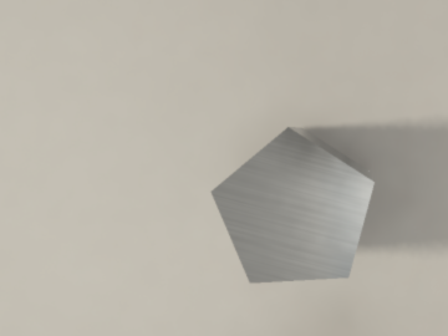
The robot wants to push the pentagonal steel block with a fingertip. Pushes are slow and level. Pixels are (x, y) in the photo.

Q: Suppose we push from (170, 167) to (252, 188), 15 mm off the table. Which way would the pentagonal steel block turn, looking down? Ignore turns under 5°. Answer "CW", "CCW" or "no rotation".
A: no rotation
